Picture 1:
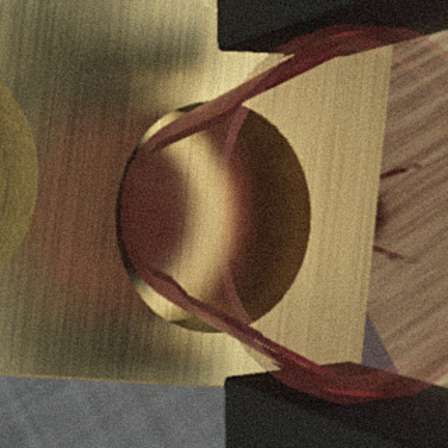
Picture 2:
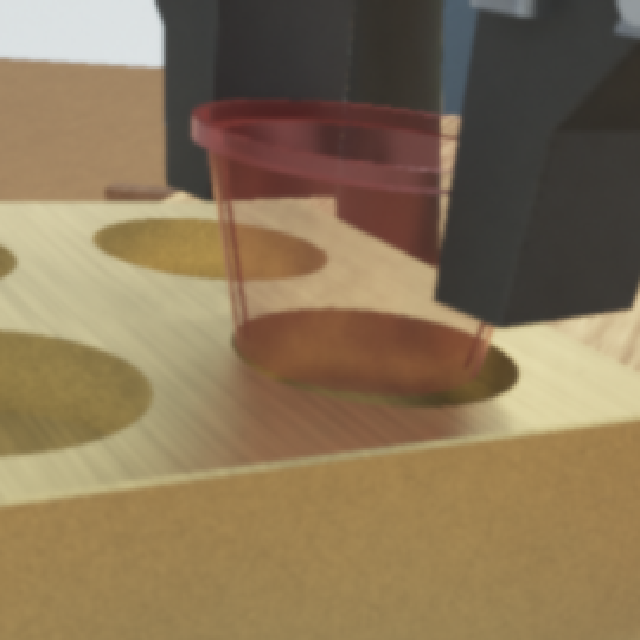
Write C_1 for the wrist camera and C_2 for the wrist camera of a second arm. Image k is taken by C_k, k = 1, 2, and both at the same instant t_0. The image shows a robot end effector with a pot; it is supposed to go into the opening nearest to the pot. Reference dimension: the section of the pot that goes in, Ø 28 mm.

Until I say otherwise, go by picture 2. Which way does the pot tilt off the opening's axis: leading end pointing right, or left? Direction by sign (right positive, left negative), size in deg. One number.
0
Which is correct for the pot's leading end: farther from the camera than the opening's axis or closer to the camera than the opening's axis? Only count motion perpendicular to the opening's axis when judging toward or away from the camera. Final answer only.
Closer
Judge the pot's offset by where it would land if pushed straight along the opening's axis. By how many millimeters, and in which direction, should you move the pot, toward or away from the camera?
0.8 mm away from the camera
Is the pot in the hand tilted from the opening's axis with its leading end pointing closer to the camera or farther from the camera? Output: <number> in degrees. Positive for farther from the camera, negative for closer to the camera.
0
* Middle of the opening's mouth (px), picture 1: (218,217)
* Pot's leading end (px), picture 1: (207,211)
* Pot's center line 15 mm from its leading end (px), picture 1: (300,212)
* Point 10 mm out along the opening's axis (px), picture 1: (277,218)
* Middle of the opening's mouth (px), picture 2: (376,352)
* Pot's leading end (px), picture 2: (358,350)
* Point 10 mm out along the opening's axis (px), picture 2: (387,266)
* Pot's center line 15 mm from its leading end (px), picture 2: (373,217)
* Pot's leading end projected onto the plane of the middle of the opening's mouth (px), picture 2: (358,352)
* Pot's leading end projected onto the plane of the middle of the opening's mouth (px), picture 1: (206,211)
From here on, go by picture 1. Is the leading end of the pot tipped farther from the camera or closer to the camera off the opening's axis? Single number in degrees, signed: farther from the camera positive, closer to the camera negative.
0
